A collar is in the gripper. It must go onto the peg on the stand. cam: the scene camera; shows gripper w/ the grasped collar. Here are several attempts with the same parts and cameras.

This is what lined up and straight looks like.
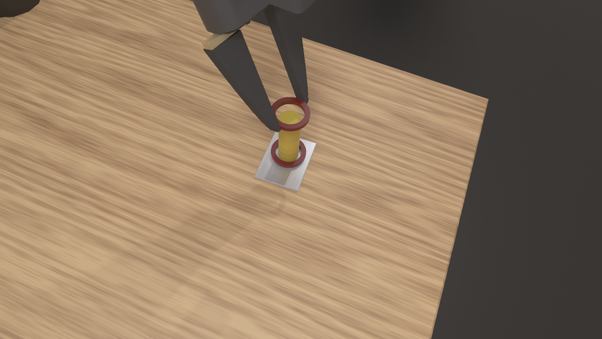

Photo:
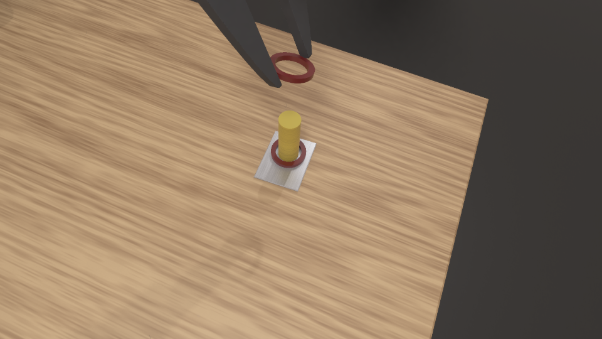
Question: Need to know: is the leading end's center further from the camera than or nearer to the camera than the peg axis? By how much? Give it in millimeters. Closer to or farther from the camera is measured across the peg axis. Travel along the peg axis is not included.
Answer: 4.1 mm nearer
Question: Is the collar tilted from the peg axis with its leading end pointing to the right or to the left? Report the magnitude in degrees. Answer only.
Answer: 9 degrees left
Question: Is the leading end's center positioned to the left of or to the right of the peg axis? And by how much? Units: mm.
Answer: 0.8 mm left
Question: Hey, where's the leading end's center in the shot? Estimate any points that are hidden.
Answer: [291, 69]
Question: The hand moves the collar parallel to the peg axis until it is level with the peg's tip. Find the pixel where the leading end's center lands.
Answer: [288, 122]

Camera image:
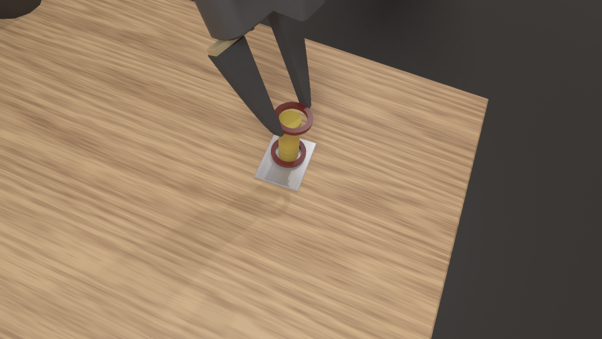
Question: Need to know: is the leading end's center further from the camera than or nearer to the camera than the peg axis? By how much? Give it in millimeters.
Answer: 2.1 mm nearer
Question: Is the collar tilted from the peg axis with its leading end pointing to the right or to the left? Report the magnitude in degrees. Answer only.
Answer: 2 degrees left
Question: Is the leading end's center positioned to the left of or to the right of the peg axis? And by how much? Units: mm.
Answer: 3.1 mm right
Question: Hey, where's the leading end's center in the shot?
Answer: [292, 119]
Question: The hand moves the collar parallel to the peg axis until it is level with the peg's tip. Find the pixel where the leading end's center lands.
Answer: [292, 121]

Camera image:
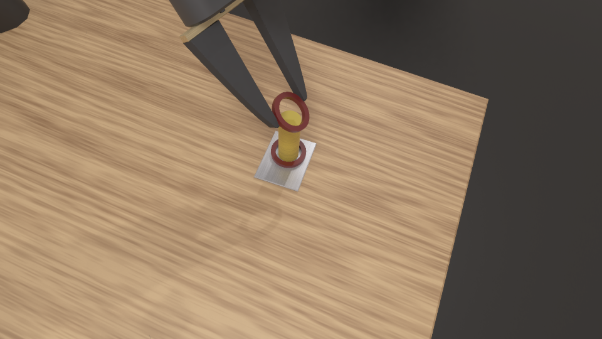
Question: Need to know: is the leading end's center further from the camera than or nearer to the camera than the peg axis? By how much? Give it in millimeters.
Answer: 9.3 mm nearer
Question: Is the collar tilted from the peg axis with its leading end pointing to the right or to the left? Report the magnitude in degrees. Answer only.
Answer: 32 degrees left
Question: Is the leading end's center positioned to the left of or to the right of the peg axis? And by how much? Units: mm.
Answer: 0.5 mm left
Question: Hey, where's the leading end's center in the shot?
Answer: [289, 113]
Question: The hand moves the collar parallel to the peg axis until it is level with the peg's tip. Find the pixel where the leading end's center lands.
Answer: [289, 126]

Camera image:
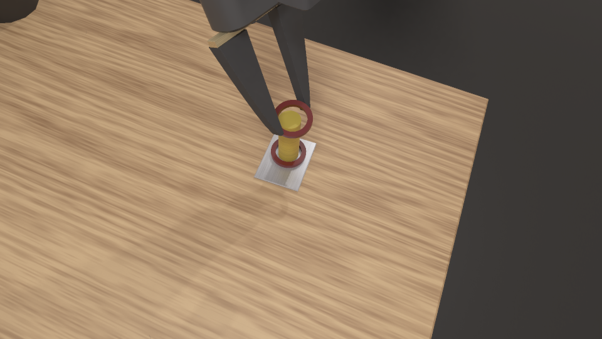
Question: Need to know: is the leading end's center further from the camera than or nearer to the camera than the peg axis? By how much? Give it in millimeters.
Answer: 5.4 mm nearer
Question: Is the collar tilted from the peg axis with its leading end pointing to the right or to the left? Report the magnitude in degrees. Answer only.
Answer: 3 degrees right
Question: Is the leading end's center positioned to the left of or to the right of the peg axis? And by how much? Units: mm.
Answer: 3.0 mm right
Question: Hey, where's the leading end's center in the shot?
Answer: [292, 120]
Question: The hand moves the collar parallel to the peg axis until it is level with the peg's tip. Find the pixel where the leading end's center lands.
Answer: [292, 123]
